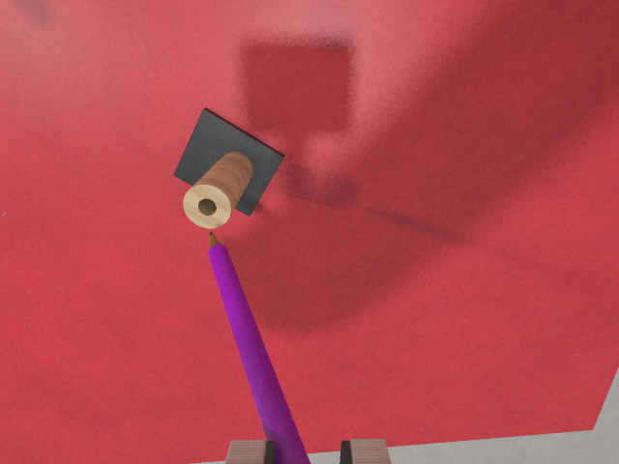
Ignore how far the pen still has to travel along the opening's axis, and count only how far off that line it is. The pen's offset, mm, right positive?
3.6 mm

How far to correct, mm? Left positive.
3.6 mm

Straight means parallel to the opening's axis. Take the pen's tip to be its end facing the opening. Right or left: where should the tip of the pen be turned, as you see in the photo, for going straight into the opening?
right

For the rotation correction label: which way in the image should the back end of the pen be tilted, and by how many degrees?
Left, 24°

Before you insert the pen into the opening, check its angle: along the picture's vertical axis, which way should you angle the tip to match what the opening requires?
Down

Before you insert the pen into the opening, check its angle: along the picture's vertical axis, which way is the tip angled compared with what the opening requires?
Up

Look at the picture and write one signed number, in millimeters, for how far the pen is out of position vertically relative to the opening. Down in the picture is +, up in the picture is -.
+6.6 mm

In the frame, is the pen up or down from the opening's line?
It's down from the line in the frame.
